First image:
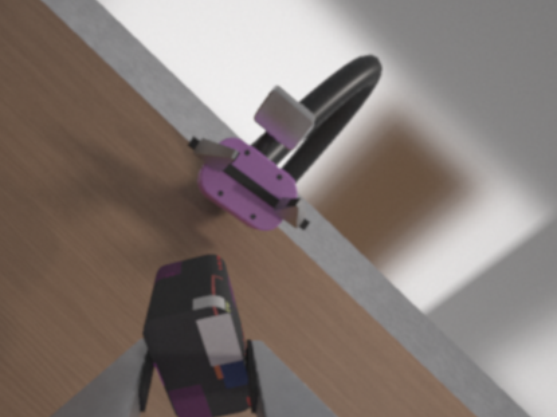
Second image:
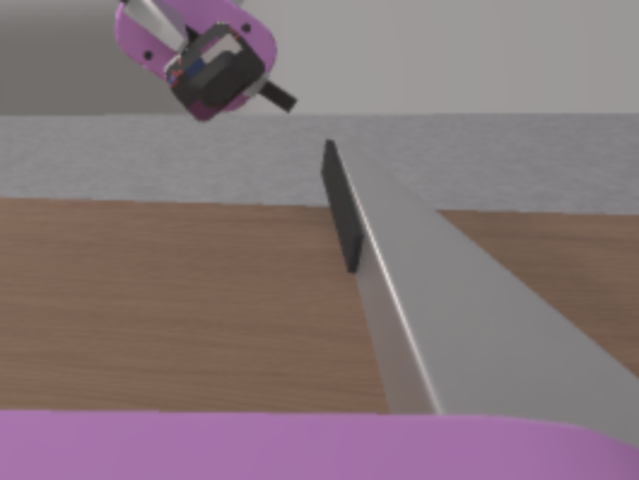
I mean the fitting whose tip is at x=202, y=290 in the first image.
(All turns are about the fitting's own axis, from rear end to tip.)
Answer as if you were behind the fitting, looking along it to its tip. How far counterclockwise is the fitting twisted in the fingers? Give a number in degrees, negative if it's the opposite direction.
15
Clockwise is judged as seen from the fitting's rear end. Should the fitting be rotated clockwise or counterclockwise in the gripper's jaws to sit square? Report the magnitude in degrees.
15° clockwise
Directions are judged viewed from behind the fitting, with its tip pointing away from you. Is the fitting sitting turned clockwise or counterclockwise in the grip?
Counterclockwise
